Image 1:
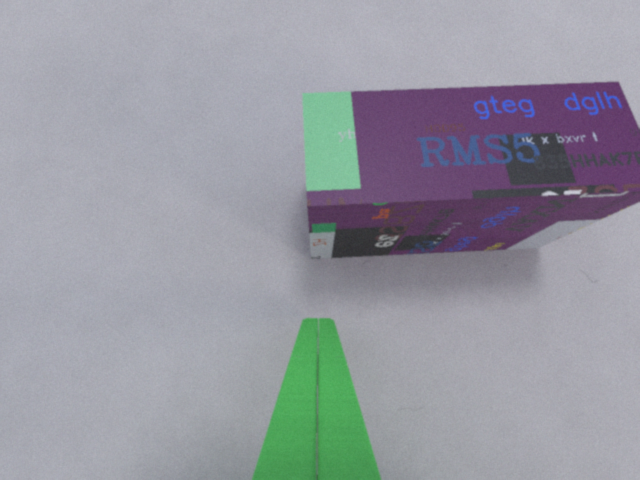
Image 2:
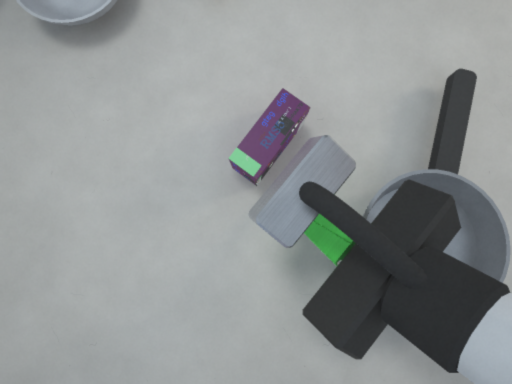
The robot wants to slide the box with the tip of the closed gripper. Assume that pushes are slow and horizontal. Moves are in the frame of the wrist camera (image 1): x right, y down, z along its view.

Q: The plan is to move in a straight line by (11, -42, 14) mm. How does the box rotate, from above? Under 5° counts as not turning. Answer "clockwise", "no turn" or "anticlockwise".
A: clockwise

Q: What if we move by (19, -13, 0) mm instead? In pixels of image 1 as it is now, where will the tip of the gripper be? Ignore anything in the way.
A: (378, 281)

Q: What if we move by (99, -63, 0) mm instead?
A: (627, 125)
